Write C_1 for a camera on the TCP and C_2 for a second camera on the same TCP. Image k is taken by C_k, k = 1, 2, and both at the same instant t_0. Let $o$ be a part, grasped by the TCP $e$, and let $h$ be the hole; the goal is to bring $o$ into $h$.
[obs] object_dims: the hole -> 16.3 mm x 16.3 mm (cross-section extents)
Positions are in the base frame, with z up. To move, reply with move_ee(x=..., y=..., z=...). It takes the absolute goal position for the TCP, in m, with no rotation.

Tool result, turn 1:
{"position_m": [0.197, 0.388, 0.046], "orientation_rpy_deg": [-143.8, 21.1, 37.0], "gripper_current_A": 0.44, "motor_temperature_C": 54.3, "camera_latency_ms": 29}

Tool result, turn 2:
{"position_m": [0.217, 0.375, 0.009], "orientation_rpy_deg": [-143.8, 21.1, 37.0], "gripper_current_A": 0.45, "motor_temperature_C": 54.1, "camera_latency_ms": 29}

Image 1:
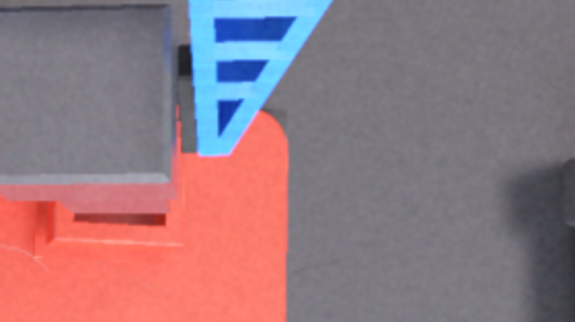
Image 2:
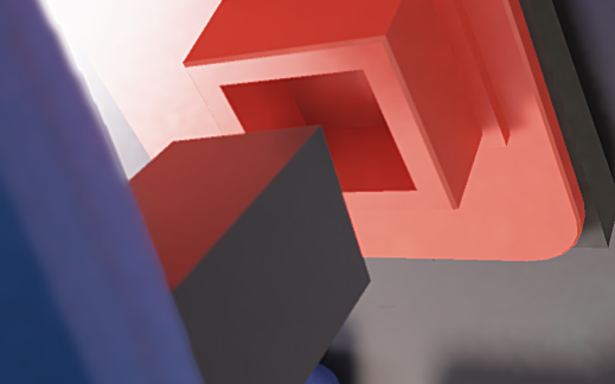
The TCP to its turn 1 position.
move_ee(x=0.197, y=0.388, z=0.046)
